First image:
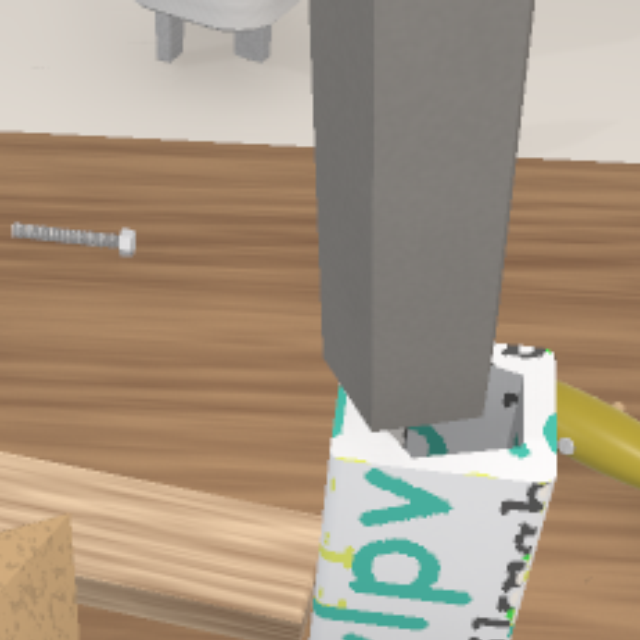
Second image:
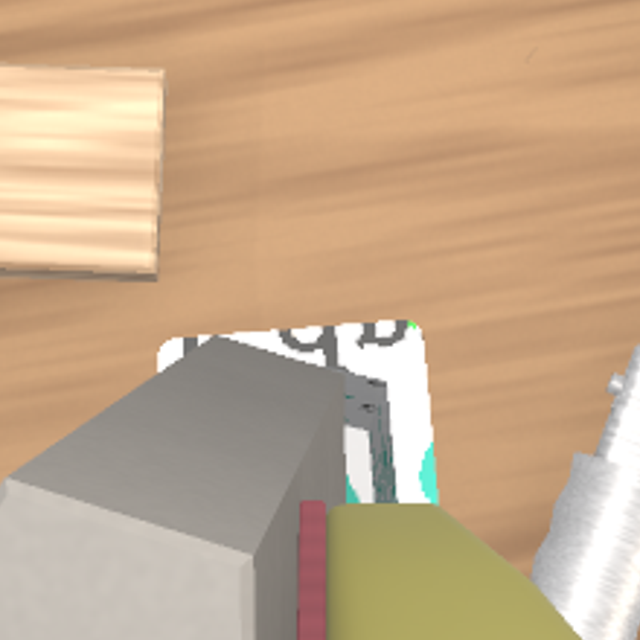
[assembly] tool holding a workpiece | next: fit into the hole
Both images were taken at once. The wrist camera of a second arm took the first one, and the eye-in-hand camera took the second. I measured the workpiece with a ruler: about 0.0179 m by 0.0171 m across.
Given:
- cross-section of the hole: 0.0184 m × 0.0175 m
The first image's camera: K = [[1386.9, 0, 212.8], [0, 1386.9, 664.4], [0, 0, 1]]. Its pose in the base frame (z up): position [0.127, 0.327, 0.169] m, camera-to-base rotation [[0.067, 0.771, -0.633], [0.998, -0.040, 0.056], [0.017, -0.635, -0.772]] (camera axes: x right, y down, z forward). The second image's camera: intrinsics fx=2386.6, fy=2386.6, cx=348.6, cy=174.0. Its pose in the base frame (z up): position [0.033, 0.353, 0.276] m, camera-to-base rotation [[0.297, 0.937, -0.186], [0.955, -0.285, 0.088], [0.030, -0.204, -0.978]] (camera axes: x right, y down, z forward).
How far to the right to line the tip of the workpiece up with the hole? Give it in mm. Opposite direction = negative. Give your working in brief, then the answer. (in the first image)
Bottom at (413,369), hole at (446,401)
Gap along the axis ≈ 2.6 mm
Pushed straight in, it lands at (410,389)
Its miss has a component of 37.5 px to the left
Scale that way ≈ 9.73 px/mm
Offset = 37.5 / 9.73 = 3.9 mm
Answer: 3.9

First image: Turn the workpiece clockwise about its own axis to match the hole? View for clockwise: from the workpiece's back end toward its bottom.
no

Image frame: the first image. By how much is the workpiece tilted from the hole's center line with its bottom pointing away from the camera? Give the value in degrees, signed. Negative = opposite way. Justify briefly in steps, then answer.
Bottom at (413,369)
30 mm back along its center line: (424,130)
If it were straight, that would be at (459,90)
The difference has a component of 36.5 px nearer to the camera
At about 6.07 px/mm, that's 36.5 / 6.07 = 6.0 mm
Its back end leans asin(6.0 / 30) = 12° that way, so its bottom points further from the camera
Answer: 12

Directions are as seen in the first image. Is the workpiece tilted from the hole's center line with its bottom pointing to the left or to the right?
right

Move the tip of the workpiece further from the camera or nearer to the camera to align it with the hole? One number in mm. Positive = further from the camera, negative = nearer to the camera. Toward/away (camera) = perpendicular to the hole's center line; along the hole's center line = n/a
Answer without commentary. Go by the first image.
-1.1

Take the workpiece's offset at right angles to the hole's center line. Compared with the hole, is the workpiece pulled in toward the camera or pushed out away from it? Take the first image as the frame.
Pushed out
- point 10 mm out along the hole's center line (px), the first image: (461,321)
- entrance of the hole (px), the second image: (299,456)
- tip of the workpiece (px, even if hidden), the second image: (253,441)
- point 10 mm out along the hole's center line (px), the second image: (300,445)
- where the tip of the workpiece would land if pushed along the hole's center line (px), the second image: (253,444)
